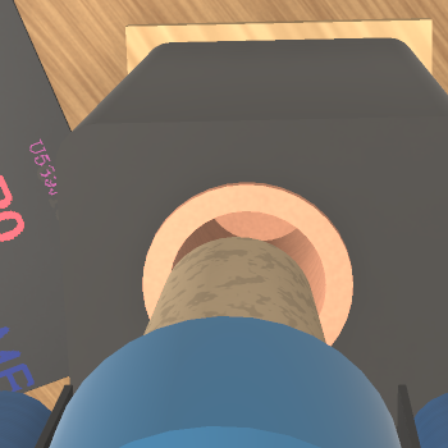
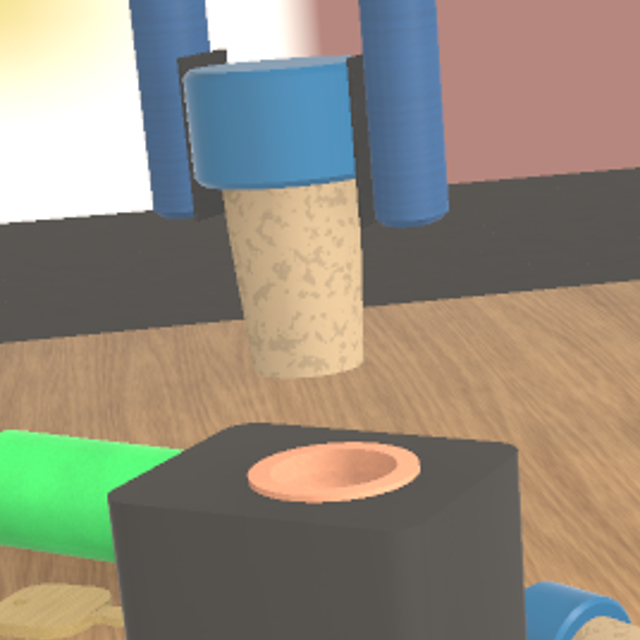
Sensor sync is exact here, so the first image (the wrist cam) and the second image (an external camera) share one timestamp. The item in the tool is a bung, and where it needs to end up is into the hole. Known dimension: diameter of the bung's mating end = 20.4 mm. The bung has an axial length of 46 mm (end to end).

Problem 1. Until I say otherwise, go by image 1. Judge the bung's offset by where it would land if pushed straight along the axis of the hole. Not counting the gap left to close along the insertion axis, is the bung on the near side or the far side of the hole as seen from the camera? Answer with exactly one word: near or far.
near

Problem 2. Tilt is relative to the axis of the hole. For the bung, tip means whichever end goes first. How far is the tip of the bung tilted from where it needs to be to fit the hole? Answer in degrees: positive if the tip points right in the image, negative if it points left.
-2°

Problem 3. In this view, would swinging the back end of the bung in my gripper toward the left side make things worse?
No

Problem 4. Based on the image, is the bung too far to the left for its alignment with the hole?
Yes

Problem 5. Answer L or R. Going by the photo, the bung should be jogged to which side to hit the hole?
R

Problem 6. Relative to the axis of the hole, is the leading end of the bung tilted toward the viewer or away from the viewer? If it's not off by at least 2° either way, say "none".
none
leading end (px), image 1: (237, 309)
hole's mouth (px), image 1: (247, 286)
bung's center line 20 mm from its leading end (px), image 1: (231, 408)
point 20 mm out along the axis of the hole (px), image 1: (239, 358)
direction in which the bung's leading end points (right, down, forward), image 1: [-0.03, -0.20, 0.98]
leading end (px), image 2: (308, 365)
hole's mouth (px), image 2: (333, 468)
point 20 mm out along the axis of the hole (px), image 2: (323, 349)
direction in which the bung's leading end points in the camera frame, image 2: [0.07, 0.94, 0.32]
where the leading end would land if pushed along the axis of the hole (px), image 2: (319, 477)
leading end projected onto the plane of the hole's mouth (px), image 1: (245, 249)
